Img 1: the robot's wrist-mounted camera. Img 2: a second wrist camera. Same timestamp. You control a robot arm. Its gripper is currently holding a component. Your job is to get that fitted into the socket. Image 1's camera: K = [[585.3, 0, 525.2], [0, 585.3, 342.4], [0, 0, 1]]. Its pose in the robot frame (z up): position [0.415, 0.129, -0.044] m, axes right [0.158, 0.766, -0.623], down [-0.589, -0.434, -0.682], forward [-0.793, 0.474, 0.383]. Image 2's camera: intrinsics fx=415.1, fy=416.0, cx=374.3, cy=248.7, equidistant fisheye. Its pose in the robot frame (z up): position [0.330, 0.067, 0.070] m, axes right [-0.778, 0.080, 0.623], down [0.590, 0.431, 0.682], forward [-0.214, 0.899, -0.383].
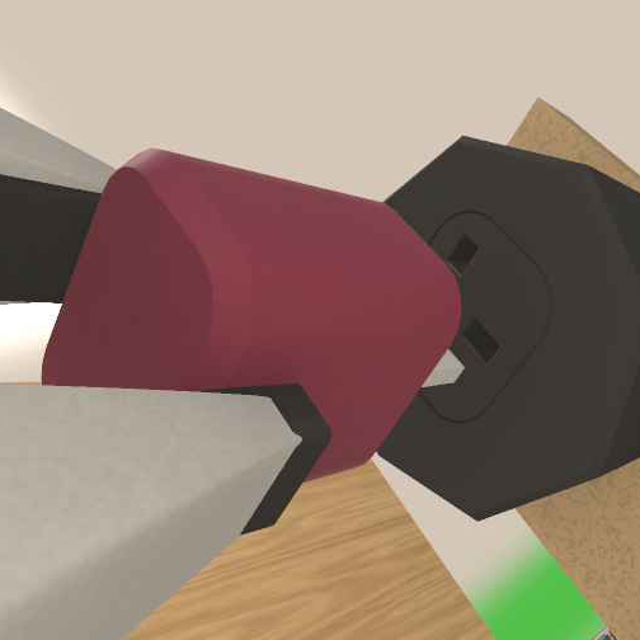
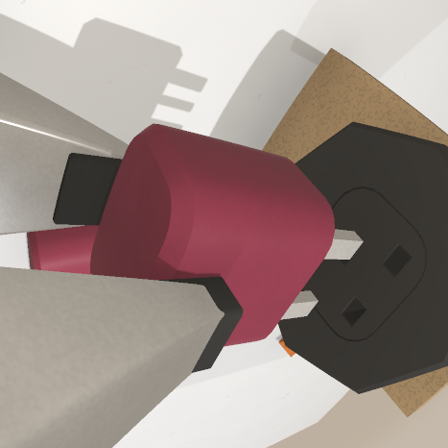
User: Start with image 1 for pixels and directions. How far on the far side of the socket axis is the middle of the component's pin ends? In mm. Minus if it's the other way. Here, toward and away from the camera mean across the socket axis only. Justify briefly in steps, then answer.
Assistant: Image 1: tip at (426, 335), socket at (460, 318)
Image 2: tip at (311, 252), socket at (355, 265)
Let g be the gap along the axis, d the offset away from image 1's camera, and s the offset downward in image 1
s ≈ 3.8 mm
In image 1 it looks 6.8 mm out along the axis: 0.63 g + 0.78 d - 0.02 s = 6.8
In image 2 it looks 12.2 mm out along the axis: 0.55 g - 0.83 d - 0.06 s = 12.2
Solving: g = 16.2 mm, d = -4.3 mm
=> -4.3
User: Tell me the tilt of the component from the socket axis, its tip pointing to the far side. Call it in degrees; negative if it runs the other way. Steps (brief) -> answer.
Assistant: If it were straight, the component would be seen about 42° from end-on
It's seen about 40° from end-on
Its back end leans 42 - 40 = 2° to the near side, so its tip points to the far side
=> 2
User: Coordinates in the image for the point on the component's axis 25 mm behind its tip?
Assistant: (326, 338)
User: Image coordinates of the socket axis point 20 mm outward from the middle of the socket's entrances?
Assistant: (397, 316)
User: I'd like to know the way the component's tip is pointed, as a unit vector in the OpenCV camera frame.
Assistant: [0.51, -0.03, 0.86]
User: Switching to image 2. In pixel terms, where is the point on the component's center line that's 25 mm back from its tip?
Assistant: (242, 249)
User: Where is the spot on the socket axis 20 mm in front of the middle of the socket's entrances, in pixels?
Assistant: (314, 266)
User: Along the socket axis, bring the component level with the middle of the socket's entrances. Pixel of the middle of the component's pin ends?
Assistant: (344, 252)
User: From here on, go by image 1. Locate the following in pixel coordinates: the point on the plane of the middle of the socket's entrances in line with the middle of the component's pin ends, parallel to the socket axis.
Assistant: (475, 334)
